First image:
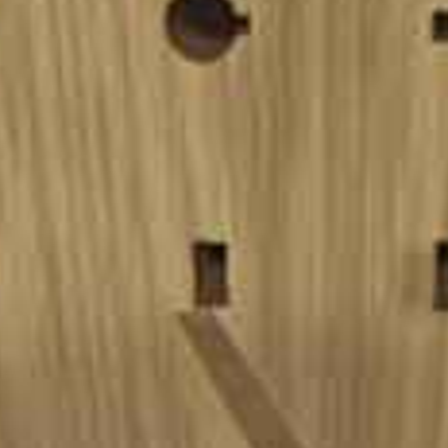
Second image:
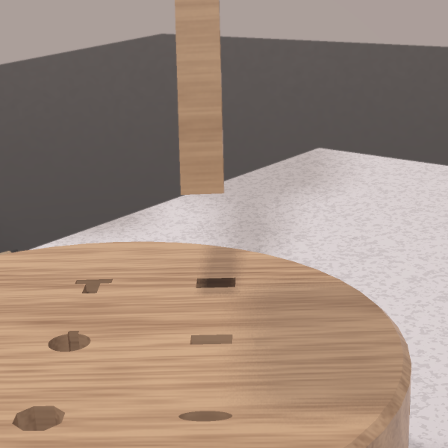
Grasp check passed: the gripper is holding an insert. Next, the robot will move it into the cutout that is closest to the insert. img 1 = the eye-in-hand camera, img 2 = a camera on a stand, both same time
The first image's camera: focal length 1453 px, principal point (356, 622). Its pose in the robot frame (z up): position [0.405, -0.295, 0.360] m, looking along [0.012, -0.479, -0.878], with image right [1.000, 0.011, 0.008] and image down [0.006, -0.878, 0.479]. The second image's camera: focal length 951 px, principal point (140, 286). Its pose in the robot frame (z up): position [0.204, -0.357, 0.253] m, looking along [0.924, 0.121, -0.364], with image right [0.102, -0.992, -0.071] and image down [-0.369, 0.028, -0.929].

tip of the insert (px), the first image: (194, 347)
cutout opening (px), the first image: (210, 274)
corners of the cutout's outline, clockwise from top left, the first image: (191, 240), (227, 240), (229, 307), (193, 307)
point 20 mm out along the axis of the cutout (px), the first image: (197, 319)
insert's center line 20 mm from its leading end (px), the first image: (229, 409)
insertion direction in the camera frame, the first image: [-0.01, -0.48, 0.88]
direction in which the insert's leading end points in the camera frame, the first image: [-0.27, -0.47, 0.84]
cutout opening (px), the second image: (211, 339)
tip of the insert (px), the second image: (202, 194)
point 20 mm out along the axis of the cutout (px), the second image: (207, 250)
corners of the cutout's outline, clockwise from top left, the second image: (191, 335), (232, 334), (232, 343), (190, 344)
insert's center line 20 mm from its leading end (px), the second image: (199, 92)
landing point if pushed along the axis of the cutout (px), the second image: (209, 338)
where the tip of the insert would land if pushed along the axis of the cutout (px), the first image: (216, 271)

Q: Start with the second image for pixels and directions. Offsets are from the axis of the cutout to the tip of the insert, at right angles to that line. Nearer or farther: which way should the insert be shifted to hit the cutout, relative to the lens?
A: Nearer

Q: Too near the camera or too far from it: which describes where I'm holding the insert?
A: Too far from it.

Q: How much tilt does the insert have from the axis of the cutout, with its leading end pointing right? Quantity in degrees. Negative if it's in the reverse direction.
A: -1

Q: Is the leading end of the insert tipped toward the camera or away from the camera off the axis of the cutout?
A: toward

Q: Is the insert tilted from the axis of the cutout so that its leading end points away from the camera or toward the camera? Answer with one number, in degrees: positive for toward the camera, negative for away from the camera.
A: 15

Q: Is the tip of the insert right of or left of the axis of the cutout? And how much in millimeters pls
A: left, 0.3 mm

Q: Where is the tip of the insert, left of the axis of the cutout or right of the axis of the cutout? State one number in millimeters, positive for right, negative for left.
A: -0.3

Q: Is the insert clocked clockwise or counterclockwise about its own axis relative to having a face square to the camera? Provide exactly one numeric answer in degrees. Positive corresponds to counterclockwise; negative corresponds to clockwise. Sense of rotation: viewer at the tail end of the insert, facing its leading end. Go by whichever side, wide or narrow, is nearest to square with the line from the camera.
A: -3
